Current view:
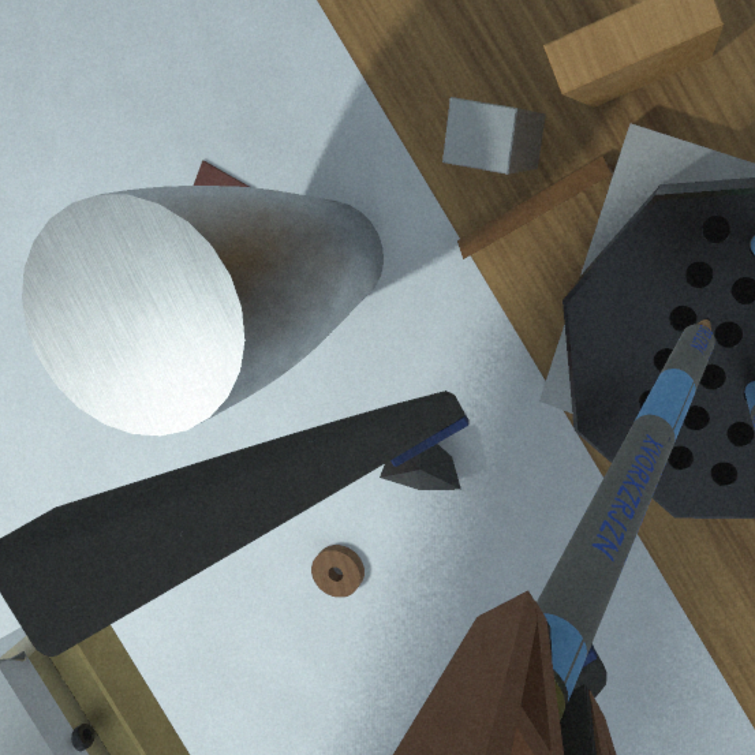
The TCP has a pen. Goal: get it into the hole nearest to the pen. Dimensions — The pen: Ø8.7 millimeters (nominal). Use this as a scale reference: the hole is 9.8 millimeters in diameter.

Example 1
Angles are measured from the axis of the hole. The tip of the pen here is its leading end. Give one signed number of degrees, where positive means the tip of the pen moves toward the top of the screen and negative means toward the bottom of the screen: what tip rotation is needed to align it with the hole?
-7
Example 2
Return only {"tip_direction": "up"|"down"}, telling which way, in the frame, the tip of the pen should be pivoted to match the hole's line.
{"tip_direction": "down"}
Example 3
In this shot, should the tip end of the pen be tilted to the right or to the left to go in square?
It should be tilted to the left.
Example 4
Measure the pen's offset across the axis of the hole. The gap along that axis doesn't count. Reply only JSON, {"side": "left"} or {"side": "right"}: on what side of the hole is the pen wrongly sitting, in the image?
{"side": "right"}
